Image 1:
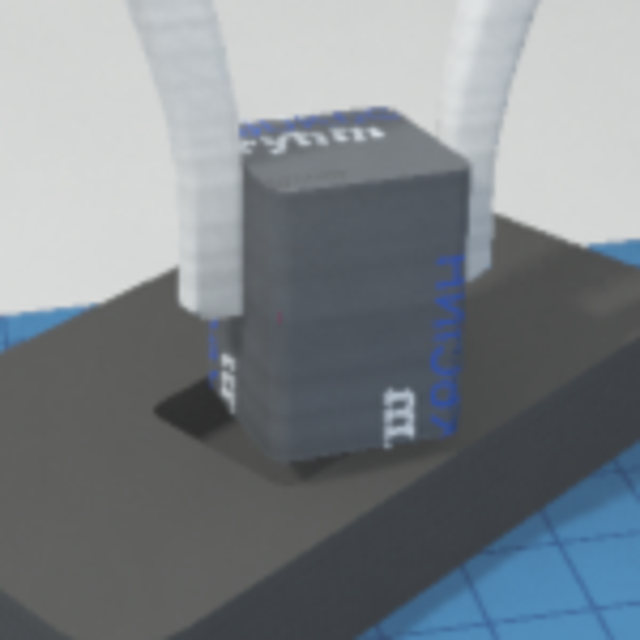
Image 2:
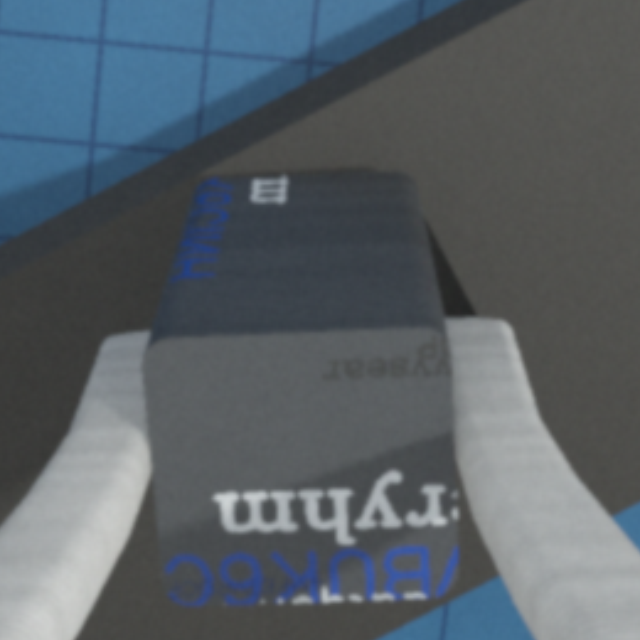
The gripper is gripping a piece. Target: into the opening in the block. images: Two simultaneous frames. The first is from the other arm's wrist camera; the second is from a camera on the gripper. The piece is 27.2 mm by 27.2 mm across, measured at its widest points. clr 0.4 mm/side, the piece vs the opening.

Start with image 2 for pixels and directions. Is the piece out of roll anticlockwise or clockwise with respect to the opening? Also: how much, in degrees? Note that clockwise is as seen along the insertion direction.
25° clockwise
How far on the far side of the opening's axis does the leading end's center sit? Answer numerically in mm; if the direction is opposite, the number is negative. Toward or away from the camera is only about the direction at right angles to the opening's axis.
-6
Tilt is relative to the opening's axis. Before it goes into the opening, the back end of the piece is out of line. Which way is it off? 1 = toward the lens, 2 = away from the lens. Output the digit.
2
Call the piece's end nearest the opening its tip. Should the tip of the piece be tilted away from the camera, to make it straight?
Yes
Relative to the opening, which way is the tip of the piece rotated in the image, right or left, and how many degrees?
Right, 5 degrees
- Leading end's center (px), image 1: (331, 404)
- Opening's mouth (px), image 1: (286, 407)
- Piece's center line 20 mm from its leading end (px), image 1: (333, 268)
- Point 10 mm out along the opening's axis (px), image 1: (284, 346)
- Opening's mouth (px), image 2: (347, 310)
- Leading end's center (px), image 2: (309, 279)
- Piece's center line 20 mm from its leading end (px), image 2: (306, 368)
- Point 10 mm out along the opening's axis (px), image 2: (354, 344)
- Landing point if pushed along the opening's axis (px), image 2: (308, 271)
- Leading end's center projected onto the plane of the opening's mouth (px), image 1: (331, 420)
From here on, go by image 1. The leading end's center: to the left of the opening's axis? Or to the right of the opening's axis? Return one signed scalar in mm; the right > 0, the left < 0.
+6
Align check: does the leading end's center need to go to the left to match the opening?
Yes
